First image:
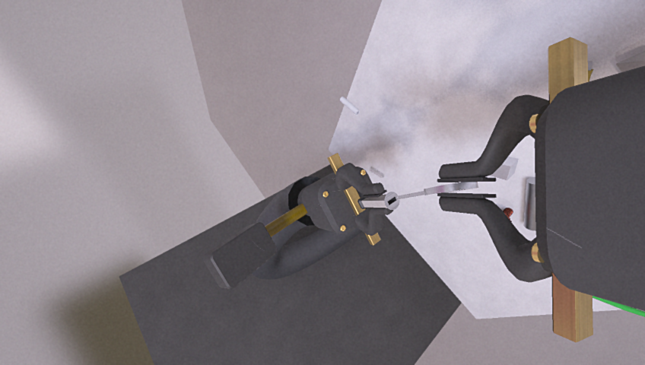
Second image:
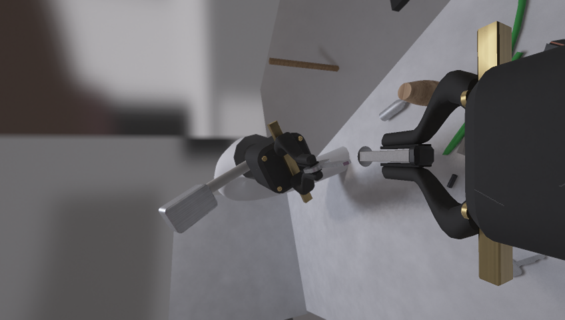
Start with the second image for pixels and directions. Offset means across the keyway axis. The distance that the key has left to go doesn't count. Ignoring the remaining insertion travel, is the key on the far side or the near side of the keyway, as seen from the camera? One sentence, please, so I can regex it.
It is on the near side.
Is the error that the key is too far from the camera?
No
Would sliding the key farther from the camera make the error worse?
No
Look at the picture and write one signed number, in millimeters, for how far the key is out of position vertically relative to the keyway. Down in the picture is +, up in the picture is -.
+3 mm
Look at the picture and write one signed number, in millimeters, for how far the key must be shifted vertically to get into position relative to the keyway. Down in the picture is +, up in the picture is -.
-3 mm
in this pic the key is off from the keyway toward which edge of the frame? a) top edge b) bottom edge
b
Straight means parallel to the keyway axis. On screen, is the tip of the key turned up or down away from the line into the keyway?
up
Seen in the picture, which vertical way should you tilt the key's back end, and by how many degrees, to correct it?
Up, 6°
